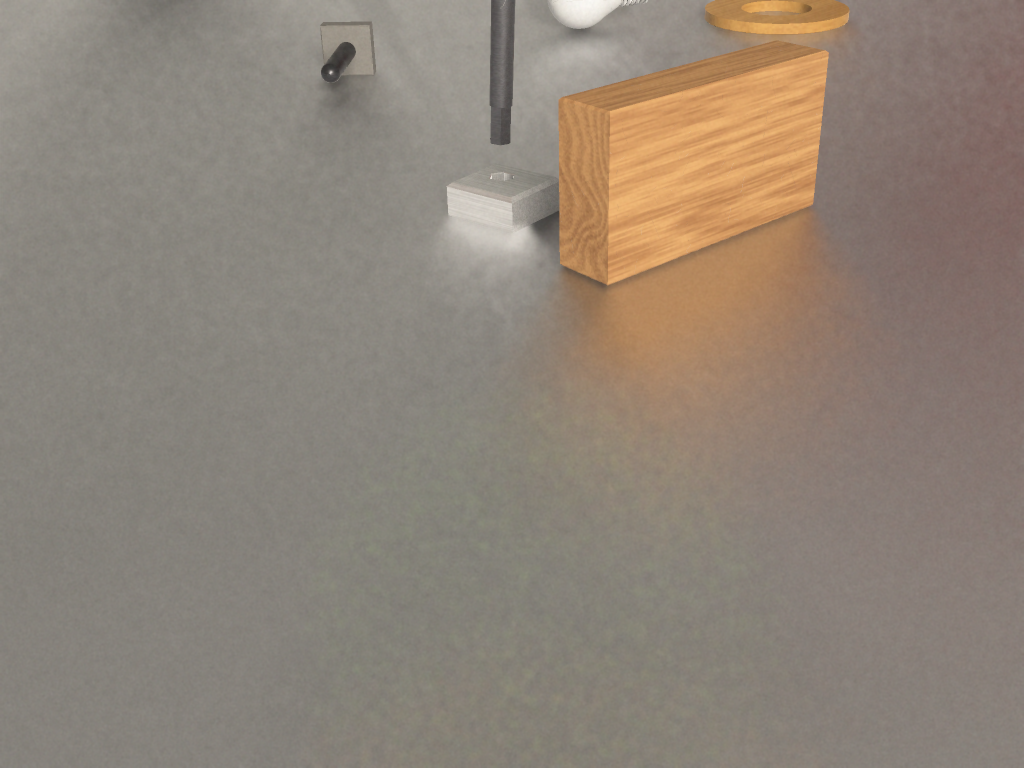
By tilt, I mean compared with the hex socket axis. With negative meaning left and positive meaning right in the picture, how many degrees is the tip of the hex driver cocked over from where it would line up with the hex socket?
-3°
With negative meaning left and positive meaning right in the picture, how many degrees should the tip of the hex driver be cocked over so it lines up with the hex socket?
3°
